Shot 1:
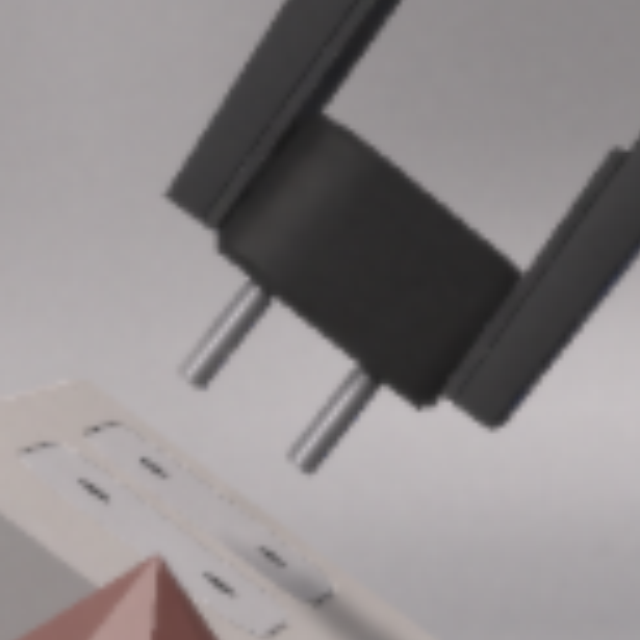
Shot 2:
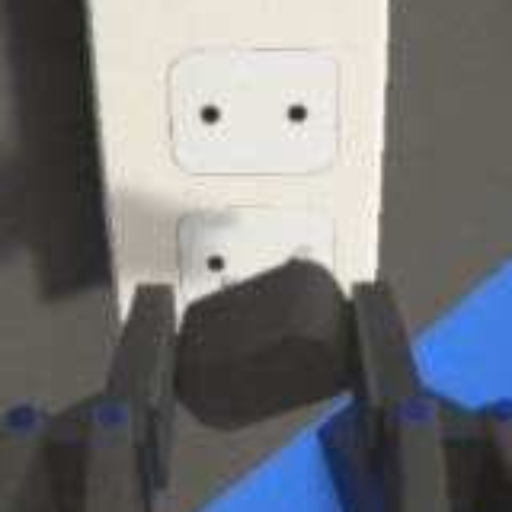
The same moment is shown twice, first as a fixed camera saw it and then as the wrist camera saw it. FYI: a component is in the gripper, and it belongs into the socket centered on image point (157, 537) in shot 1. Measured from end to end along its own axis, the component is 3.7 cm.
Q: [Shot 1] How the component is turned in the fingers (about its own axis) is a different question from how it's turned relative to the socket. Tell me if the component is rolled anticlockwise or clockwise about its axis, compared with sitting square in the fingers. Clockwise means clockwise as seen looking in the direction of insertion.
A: Anticlockwise

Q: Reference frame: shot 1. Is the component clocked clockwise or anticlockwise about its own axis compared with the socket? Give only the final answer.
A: Anticlockwise

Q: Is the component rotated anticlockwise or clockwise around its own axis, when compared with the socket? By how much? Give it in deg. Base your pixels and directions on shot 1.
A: 28° anticlockwise

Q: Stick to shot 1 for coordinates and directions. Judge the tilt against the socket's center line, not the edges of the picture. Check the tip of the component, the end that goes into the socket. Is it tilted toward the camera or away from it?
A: Toward the camera

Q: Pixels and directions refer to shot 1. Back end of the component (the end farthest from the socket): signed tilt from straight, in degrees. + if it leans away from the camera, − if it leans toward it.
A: 8°

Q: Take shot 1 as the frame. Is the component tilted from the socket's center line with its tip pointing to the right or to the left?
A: Left

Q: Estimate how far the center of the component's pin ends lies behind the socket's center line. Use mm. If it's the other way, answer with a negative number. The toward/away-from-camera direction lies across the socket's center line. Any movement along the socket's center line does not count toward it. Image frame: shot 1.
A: 31.4

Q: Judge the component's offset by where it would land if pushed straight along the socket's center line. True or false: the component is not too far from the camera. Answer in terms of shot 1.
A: False
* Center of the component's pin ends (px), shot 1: (242, 425)
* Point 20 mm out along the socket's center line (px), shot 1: (255, 402)
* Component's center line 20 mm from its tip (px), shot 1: (340, 300)
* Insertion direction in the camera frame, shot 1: [-0.58, 0.81, -0.04]
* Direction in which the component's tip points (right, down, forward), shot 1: [-0.61, 0.77, -0.17]
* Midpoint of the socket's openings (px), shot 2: (253, 114)
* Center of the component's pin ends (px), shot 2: (267, 265)
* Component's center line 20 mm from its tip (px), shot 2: (264, 325)
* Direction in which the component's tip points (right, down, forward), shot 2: [0.04, -0.66, 0.75]
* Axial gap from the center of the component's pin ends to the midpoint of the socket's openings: 12.2 mm
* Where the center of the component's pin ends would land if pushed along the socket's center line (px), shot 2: (267, 239)
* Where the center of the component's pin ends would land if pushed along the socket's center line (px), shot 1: (186, 503)

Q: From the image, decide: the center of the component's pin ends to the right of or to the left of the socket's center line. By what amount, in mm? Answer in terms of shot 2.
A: 3.8 mm right

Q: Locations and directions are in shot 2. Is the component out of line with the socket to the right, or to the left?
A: right

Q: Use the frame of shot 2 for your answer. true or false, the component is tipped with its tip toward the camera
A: true

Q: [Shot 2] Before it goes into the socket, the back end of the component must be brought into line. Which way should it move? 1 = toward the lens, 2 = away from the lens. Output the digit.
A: 1

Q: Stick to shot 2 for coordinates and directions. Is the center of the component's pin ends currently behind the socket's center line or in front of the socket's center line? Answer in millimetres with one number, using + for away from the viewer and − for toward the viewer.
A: 31.1

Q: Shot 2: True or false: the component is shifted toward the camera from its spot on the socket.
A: False
